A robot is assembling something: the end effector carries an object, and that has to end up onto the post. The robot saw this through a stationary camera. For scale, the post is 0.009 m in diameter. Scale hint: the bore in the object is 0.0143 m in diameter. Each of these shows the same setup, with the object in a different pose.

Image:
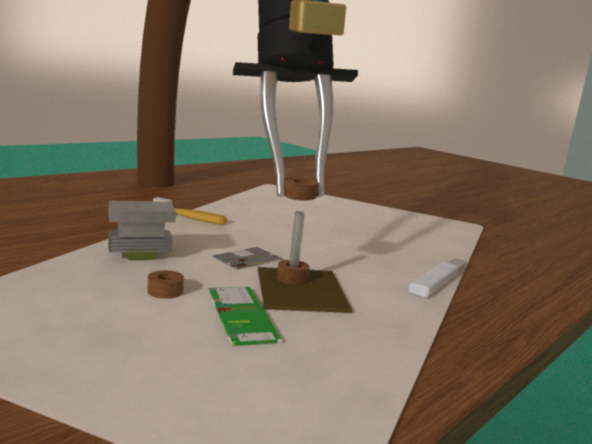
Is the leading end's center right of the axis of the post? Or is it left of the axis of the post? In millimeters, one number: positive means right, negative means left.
-1
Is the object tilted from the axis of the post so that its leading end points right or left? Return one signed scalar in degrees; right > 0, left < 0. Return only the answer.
2
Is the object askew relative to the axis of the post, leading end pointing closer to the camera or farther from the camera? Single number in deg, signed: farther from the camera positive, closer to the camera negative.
3
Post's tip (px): (299, 211)
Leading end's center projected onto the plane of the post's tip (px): (298, 209)
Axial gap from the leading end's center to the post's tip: 13 mm

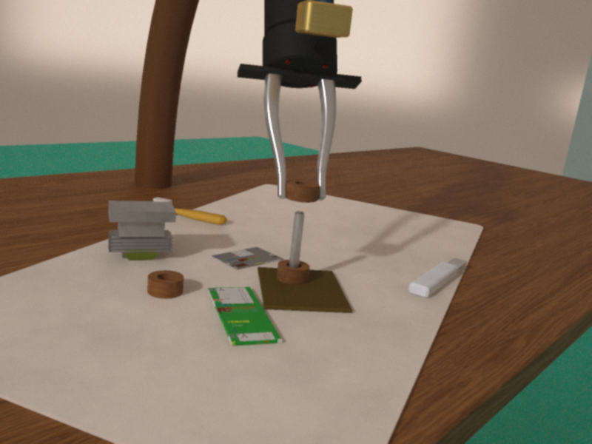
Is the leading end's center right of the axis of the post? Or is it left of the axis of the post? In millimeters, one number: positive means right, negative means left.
0
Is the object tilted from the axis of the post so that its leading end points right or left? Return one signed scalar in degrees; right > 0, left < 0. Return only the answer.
0
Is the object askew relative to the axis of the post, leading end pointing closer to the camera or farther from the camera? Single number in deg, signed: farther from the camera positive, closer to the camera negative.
0
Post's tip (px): (299, 211)
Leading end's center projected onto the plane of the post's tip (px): (299, 211)
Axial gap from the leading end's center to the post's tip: 12 mm

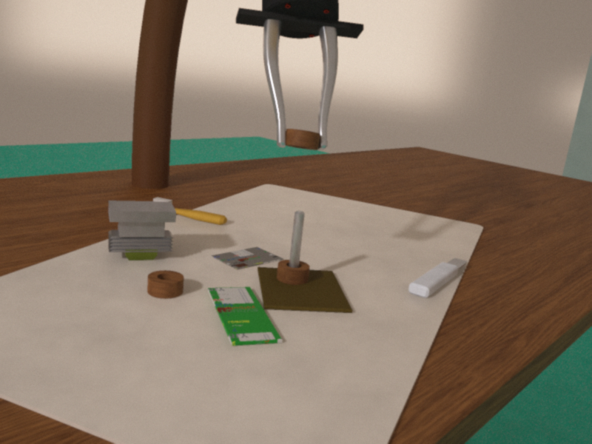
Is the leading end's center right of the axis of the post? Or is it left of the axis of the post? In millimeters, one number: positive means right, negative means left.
-5
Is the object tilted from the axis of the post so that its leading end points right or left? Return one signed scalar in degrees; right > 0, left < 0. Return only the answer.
-2
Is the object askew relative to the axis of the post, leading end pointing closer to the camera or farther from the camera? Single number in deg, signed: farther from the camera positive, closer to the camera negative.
-12
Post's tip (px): (299, 211)
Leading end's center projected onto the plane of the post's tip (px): (294, 211)
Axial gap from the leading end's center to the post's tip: 57 mm

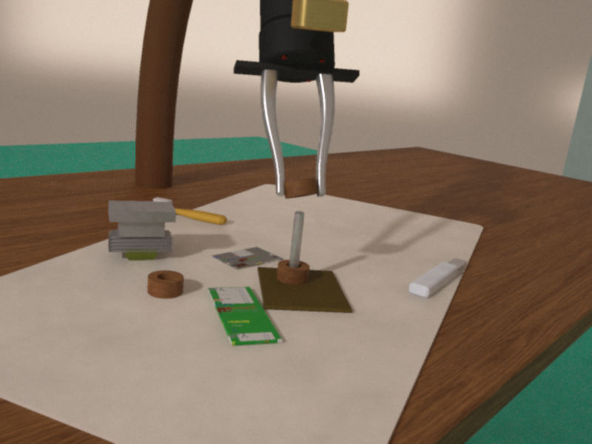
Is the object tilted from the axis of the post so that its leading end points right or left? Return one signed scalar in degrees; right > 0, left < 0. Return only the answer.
15
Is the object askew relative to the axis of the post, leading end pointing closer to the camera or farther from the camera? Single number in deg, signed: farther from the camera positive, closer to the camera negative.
-16
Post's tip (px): (299, 211)
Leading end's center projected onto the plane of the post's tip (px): (299, 211)
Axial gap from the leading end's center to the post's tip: 14 mm

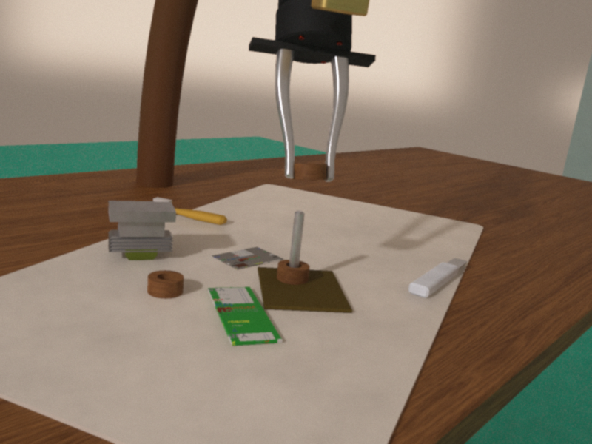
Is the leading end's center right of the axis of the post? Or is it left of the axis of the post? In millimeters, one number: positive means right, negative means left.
5
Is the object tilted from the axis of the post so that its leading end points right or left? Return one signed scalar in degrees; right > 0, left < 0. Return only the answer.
6
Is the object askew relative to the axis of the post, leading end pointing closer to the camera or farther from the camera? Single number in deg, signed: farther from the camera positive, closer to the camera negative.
-8
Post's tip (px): (299, 211)
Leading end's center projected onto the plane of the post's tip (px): (305, 211)
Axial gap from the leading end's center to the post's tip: 30 mm

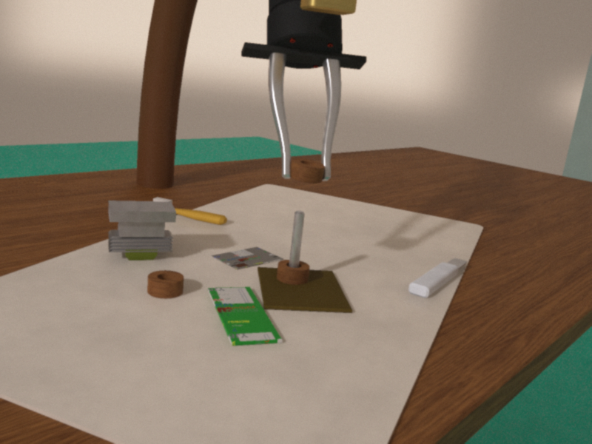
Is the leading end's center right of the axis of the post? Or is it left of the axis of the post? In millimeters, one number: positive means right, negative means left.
2
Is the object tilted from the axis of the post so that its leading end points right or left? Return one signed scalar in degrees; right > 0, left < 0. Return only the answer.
-5
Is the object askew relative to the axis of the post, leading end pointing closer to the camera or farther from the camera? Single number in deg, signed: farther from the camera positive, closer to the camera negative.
4
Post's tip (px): (299, 211)
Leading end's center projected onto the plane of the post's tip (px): (301, 210)
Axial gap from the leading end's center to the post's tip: 30 mm

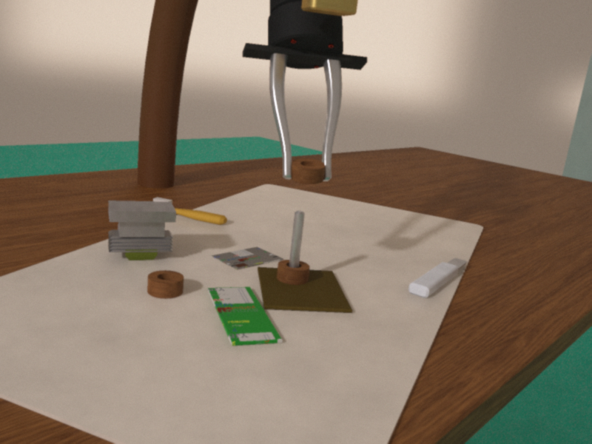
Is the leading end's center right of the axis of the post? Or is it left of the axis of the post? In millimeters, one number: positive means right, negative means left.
3
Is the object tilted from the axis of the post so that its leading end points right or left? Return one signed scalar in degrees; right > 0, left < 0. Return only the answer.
1
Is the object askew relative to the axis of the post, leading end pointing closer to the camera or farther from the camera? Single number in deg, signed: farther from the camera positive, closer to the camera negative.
9
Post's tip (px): (299, 211)
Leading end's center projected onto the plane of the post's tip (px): (303, 210)
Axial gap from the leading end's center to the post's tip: 29 mm

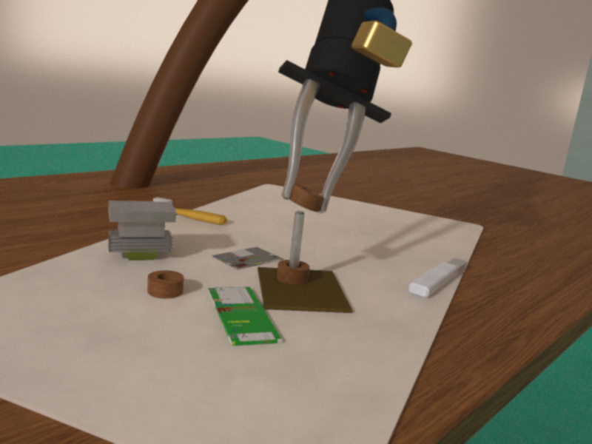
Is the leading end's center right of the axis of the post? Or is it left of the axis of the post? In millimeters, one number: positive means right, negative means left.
2
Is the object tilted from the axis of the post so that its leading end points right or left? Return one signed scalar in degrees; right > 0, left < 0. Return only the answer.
-19
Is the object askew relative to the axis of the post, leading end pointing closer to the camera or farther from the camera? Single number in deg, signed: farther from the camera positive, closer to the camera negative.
-6
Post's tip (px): (299, 211)
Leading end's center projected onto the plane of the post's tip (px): (302, 212)
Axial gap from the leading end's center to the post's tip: 7 mm
